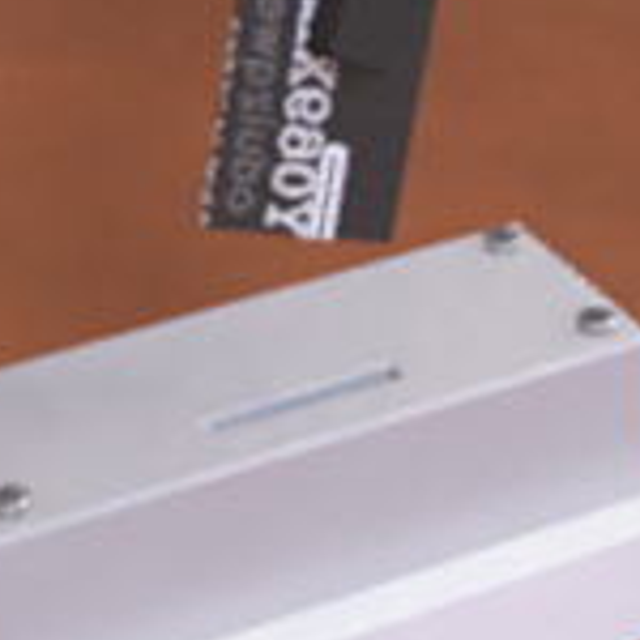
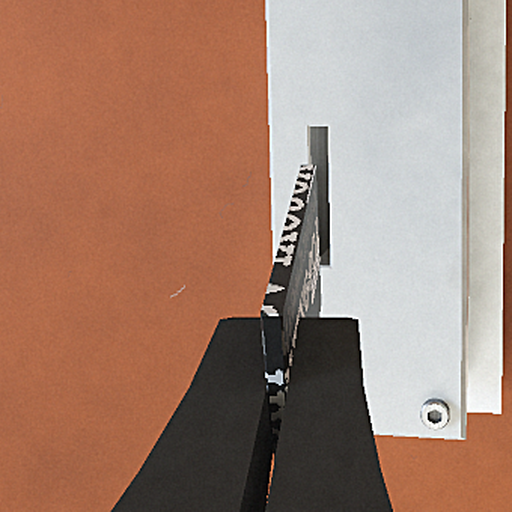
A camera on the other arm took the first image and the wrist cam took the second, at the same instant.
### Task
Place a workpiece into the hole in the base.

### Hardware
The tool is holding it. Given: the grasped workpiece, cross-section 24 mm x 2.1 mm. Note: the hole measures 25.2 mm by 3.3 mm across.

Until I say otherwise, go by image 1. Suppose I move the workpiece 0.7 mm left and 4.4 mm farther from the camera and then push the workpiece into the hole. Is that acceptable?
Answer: No. That move goes the wrong way. Tilt the workpiece's rear end 14 degrees left and 15 degrees closer to the camera, pivoting on its leading end. Turn it 2 degrees counterclockwise, as seen from its rear end. Move the workpiece 0.7 mm left and 4.4 mm closer to the camera. Then guide it straight in.
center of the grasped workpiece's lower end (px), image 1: [297, 234]
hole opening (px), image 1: [304, 397]
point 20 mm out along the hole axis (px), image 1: [292, 251]
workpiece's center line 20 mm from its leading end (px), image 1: [326, 64]
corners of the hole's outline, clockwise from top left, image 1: [204, 420], [390, 363], [402, 375], [215, 433]
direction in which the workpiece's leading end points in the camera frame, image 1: [-0.20, 0.90, 0.38]
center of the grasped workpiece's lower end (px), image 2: [311, 237]
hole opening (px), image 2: [319, 197]
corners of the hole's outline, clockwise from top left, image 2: [309, 126], [327, 126], [330, 266], [312, 265]
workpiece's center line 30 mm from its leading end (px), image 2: [281, 393]
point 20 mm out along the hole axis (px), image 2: [286, 221]
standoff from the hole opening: 19.8 mm
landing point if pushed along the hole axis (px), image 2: [340, 210]
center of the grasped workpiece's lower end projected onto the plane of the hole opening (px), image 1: [308, 378]
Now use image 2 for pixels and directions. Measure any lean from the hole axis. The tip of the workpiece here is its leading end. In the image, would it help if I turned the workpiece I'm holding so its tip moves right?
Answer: Yes
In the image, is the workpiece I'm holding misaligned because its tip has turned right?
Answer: No
